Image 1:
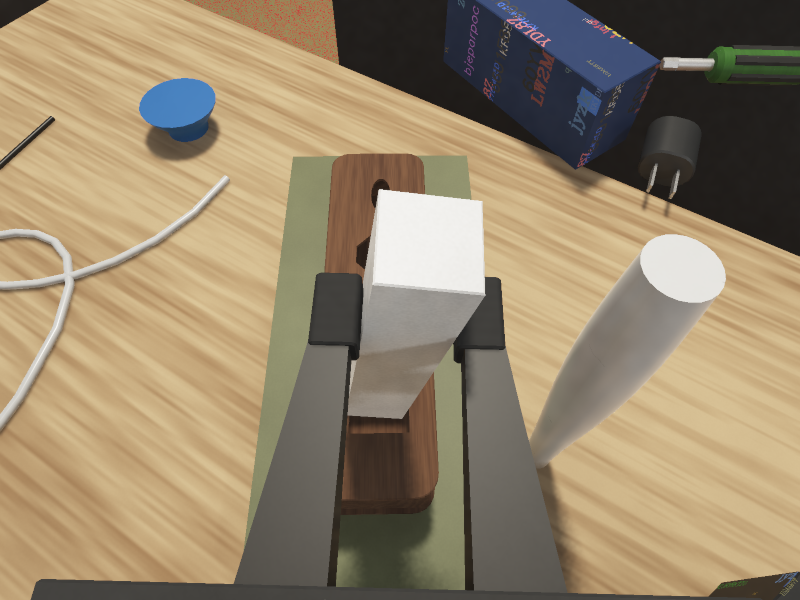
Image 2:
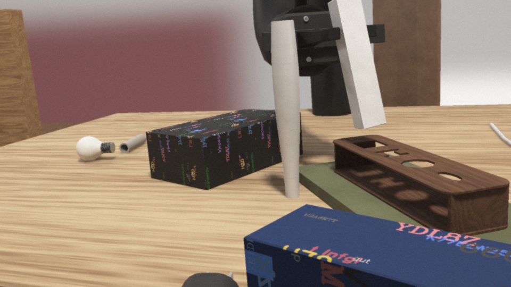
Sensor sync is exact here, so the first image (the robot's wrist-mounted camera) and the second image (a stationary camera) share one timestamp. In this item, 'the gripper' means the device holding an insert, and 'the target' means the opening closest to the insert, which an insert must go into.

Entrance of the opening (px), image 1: [379, 403]
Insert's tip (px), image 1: [375, 389]
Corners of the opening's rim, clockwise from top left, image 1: [350, 376], [408, 375], [409, 432], [348, 433]
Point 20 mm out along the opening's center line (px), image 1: [377, 384]
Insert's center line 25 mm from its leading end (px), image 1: [382, 369]
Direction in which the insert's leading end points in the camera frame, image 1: [-0.15, 0.41, 0.90]
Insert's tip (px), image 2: [370, 125]
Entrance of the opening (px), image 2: [369, 144]
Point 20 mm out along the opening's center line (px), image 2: [369, 121]
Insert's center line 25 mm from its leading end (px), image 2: [364, 97]
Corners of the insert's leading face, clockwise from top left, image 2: [354, 128], [375, 122], [386, 123], [364, 129]
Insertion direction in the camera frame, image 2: [0.07, 0.97, 0.21]
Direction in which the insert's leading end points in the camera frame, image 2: [0.23, 0.96, 0.12]
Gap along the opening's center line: 0.0159 m
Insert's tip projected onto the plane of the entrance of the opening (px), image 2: [370, 144]
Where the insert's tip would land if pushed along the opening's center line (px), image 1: [376, 404]

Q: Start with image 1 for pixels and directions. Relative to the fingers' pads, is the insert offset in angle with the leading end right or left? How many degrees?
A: 7.9° left

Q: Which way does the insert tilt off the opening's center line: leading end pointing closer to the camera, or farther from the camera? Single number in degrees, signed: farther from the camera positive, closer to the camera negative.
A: 8.0

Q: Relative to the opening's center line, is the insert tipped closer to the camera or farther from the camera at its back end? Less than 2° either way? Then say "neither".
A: Closer

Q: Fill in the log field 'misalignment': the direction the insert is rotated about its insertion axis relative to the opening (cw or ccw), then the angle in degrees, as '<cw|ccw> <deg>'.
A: cw 2.4

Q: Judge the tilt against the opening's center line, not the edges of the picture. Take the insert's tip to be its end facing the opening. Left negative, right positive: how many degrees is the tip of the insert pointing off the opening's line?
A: -7.0°

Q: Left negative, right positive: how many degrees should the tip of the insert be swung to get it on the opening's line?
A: 7.0°
